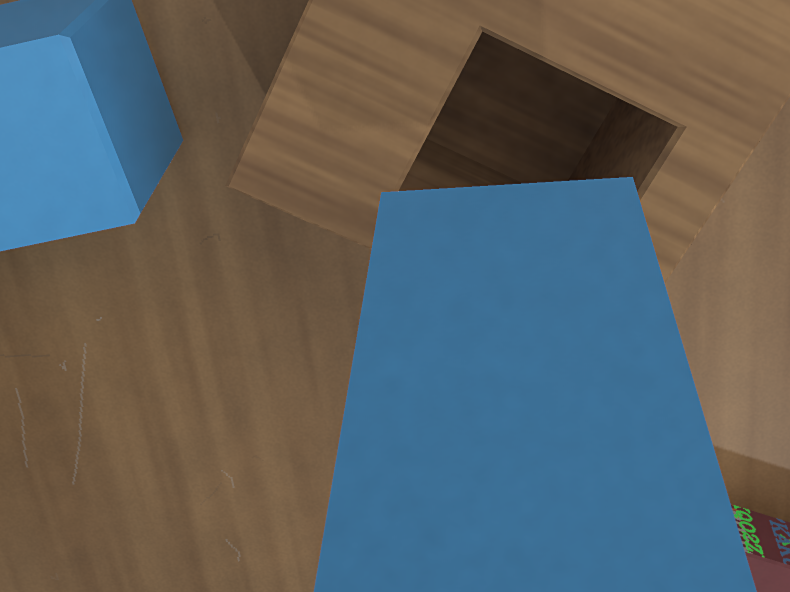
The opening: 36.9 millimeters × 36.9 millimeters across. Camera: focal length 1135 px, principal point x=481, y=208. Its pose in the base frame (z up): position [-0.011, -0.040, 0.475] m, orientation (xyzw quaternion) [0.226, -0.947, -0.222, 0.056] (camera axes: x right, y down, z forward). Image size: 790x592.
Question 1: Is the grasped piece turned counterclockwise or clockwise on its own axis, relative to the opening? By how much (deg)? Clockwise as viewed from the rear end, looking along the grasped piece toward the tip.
Counterclockwise, 31 degrees

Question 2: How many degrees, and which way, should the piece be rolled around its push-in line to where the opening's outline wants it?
31° clockwise.

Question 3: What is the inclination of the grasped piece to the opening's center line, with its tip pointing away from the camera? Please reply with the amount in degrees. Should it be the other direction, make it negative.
0

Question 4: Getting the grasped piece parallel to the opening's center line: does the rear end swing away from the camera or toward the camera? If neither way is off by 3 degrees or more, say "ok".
ok

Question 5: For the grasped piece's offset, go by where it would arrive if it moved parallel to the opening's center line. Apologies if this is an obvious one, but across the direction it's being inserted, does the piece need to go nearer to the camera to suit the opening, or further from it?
nearer

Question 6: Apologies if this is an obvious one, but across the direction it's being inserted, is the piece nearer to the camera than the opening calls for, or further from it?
further

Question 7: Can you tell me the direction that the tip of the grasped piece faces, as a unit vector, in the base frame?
[0.00, 0.00, -1.00]

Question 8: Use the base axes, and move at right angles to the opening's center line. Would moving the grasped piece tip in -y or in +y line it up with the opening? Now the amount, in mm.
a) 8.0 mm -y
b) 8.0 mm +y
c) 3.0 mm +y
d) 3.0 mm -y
a

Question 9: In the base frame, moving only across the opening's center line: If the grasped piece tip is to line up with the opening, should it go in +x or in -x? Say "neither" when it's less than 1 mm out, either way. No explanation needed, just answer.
neither

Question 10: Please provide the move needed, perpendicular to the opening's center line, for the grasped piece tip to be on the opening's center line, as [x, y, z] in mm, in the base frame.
[0.0, -8.0, 0.0]
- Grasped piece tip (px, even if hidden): x=512, y=289
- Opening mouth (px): x=529, y=173
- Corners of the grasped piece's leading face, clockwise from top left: x=390, y=195, x=623, y=181, x=625, y=374, x=412, y=387
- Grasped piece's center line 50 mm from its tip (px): x=526, y=513
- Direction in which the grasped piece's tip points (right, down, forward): [-0.01, -0.45, 0.90]
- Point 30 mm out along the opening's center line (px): x=538, y=258
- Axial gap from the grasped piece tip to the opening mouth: 26.6 mm
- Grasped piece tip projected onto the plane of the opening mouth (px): x=508, y=211
